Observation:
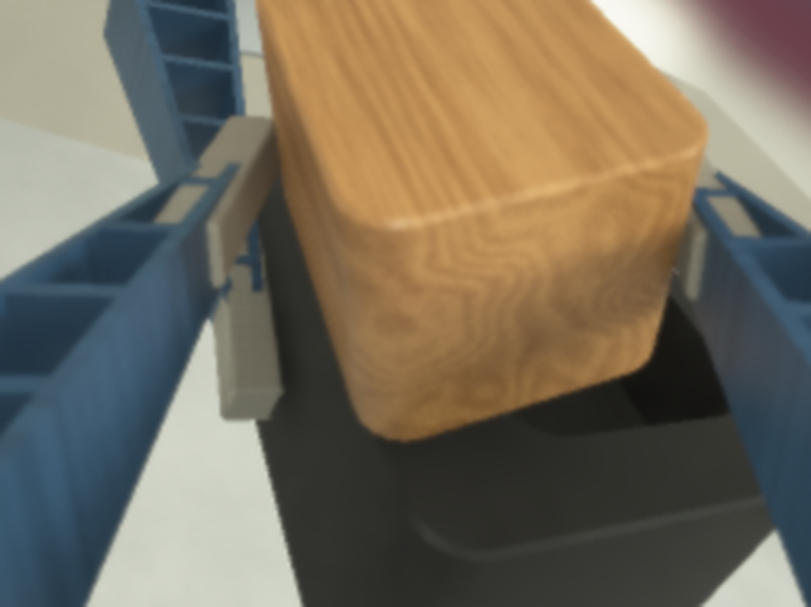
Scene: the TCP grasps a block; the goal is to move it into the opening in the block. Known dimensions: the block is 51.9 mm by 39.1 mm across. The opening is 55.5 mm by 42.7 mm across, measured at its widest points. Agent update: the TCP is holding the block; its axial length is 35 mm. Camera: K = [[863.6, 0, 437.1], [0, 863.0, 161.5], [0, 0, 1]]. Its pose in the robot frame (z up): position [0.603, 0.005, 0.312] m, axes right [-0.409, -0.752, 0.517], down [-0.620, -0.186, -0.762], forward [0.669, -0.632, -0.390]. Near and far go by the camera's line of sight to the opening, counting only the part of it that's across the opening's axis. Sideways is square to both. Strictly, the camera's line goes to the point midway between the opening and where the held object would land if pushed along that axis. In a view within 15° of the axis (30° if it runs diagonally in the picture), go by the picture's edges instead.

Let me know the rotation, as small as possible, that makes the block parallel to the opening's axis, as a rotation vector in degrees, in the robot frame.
[21, -2, 0]

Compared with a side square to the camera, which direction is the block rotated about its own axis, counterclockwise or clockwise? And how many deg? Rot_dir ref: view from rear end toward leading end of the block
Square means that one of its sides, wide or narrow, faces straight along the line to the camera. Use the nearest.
Counterclockwise, 21°

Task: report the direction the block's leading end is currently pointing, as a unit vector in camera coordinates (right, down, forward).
[0.00, 0.76, 0.65]

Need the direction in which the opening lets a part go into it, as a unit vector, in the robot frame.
[0.00, -0.22, -0.98]

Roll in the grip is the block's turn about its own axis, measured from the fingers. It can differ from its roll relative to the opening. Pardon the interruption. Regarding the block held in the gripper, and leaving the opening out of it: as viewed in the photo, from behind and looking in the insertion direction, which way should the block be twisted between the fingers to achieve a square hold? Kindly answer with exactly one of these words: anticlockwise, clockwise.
clockwise

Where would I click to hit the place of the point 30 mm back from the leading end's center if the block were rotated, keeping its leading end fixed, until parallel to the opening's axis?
(537, 77)

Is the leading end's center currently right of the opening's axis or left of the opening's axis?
Left

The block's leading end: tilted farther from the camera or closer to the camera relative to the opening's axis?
Farther

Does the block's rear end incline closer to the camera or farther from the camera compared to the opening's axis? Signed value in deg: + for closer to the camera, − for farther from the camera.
14

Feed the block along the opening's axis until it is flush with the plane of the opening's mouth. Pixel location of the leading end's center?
(435, 291)

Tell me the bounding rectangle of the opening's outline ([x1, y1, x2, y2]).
[381, 165, 759, 443]

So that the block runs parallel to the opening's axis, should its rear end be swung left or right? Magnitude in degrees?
Right, 15°

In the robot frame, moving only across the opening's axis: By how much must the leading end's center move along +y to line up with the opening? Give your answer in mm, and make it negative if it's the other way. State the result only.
-22.4

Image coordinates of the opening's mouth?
(557, 280)

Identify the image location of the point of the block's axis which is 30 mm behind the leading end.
(455, 80)

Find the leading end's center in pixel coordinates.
(452, 256)

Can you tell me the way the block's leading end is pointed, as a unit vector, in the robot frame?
[-0.03, -0.55, -0.83]

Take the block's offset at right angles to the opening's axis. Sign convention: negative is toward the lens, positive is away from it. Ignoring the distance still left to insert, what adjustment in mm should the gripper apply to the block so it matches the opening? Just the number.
16.9

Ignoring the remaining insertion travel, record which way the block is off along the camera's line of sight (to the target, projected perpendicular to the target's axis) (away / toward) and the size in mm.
Toward, 16.9 mm

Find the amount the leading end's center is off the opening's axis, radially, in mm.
22.9 mm
